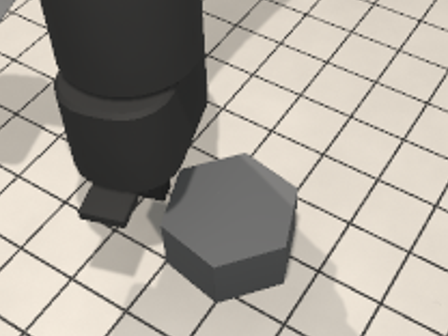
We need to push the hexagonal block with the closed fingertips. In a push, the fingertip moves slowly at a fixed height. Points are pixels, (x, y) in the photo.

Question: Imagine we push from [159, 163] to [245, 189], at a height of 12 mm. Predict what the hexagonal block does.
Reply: It slides, and turns clockwise by about 25° (seen from above).
